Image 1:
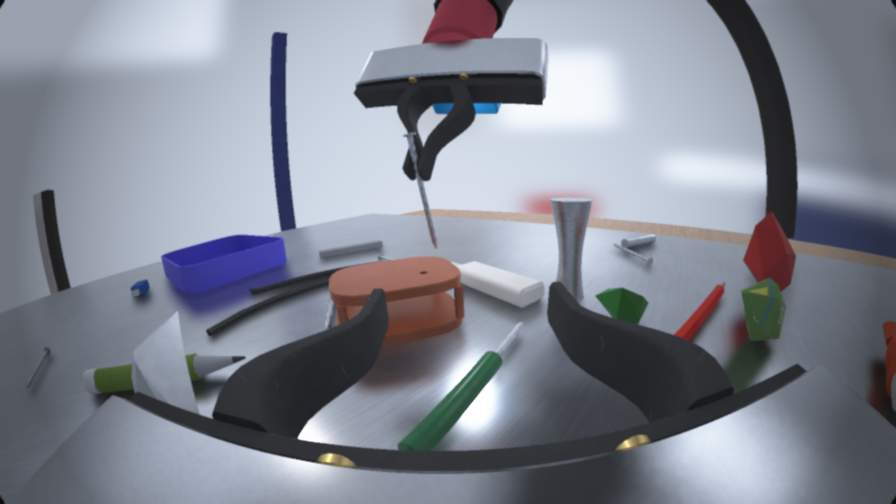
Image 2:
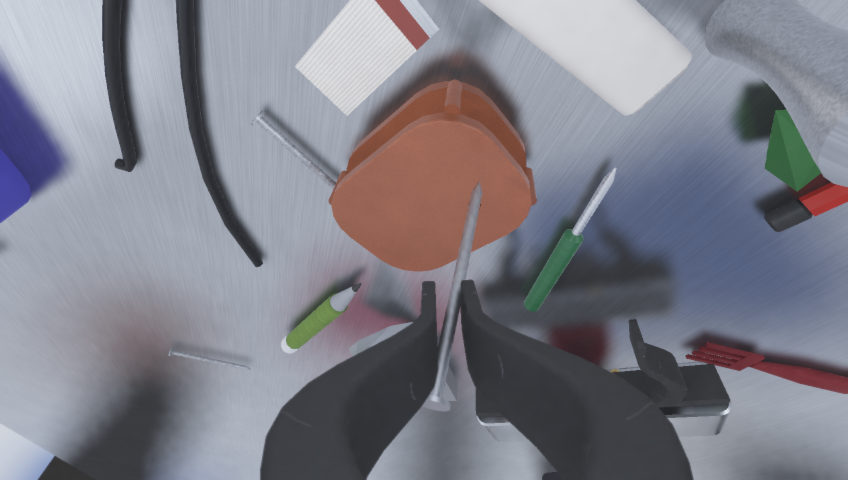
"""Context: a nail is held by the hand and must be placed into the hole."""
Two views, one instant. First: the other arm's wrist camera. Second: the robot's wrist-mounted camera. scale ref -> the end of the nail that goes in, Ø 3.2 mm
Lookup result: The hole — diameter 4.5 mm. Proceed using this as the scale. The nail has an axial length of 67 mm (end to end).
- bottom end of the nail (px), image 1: (436, 248)
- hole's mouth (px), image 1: (423, 272)
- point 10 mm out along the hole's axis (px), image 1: (422, 254)
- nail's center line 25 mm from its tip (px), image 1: (426, 207)
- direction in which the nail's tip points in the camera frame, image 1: [0.22, 0.93, 0.29]
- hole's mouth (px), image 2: (474, 205)
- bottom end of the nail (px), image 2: (479, 181)
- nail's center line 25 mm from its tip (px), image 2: (466, 244)
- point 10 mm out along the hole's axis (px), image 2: (474, 224)
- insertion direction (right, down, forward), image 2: [0.11, -0.71, 0.69]
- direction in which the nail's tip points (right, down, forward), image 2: [0.23, -0.78, 0.59]
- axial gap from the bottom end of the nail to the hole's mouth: 9.0 mm
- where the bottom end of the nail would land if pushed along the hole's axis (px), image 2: (479, 164)
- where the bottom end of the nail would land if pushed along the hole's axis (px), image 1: (437, 263)
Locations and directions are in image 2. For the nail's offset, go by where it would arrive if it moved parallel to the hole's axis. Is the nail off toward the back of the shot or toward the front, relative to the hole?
Toward the front
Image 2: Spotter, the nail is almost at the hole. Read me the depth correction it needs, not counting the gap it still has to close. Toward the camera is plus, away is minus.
-17.2 mm
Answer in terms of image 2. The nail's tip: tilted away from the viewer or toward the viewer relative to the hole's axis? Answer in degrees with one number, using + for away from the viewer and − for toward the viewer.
-6
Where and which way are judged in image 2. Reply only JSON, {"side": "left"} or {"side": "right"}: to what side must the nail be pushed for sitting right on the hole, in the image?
{"side": "left"}
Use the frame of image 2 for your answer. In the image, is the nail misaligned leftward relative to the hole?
No
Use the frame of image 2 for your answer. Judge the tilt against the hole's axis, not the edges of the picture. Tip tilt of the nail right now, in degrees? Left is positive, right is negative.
-7°
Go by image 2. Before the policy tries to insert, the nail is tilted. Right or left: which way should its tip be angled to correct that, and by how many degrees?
Left, 7 degrees
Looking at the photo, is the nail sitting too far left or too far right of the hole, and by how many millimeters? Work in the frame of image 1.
Too far right, 8.1 mm
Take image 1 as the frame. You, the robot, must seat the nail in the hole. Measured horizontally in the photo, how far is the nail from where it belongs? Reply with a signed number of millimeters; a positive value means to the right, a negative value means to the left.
+8.1 mm
